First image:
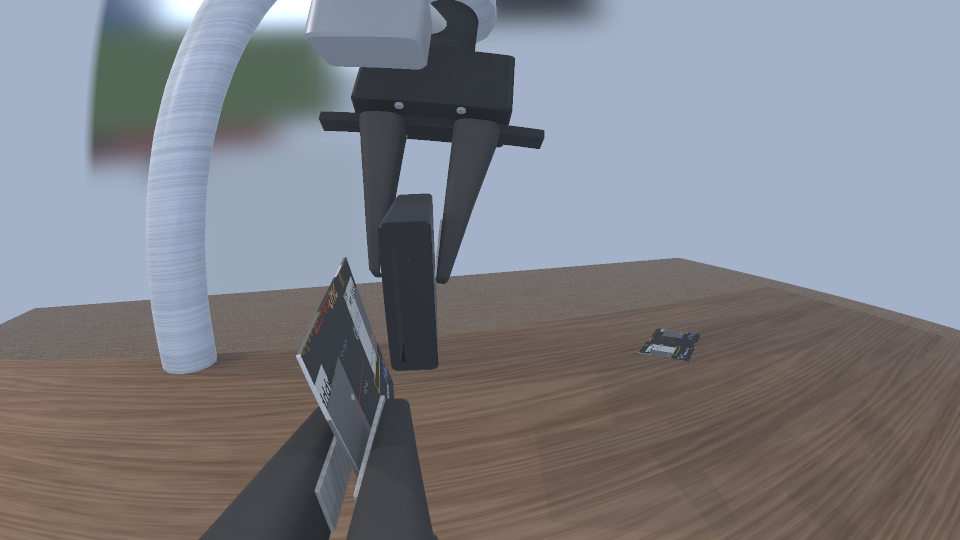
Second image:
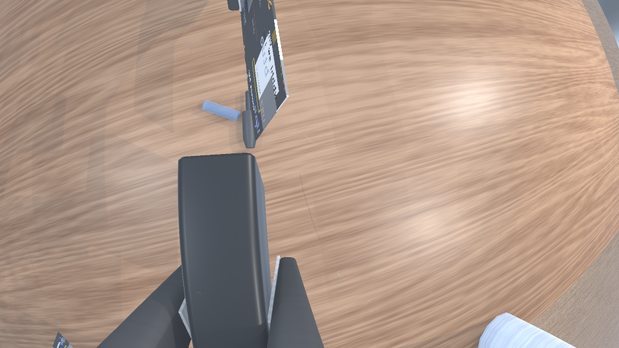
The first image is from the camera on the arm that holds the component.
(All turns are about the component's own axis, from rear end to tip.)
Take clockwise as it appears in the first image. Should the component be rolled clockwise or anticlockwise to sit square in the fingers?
Clockwise
